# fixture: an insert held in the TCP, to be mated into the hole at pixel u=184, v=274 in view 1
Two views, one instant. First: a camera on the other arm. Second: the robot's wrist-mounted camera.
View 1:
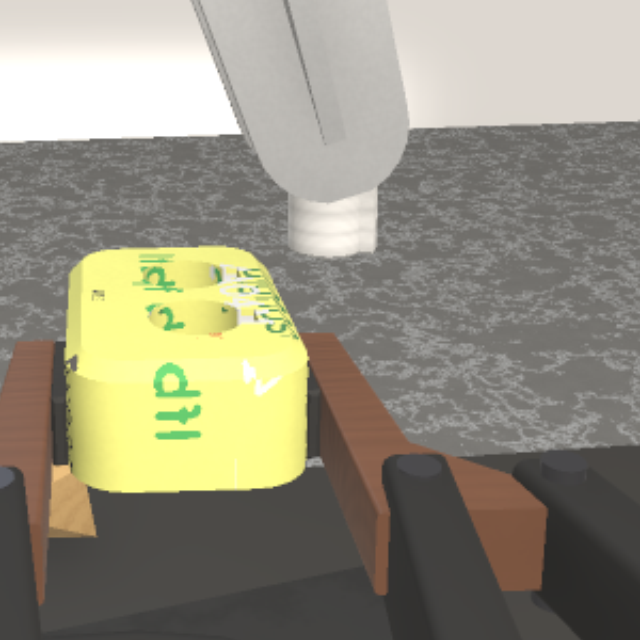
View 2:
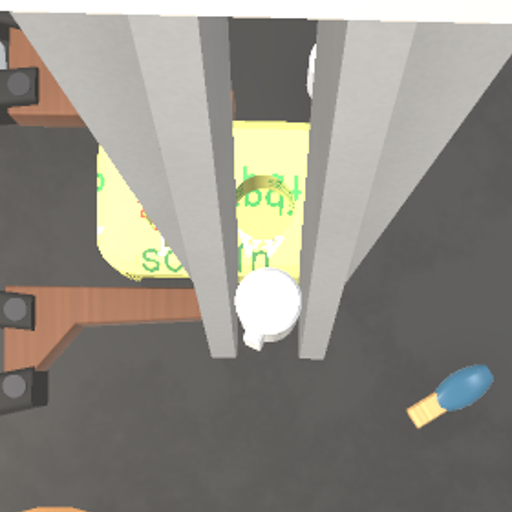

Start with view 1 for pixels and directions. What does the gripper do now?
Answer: Turn the insert 23 degrees anticlockwise, as seen from its tail end. Shift the insert 20 mm to the left and 4 mm nearer to the camera. Then guide it straight in.
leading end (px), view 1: (324, 248)
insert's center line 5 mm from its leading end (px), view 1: (325, 215)
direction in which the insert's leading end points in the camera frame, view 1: [0.02, 0.98, 0.20]
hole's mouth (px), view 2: (263, 207)
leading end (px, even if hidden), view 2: (268, 313)
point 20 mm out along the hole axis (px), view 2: (262, 185)
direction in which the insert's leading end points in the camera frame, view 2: [-0.03, 0.00, 1.00]
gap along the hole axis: 3 mm
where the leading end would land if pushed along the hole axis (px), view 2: (268, 314)
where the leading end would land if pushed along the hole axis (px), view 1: (324, 267)
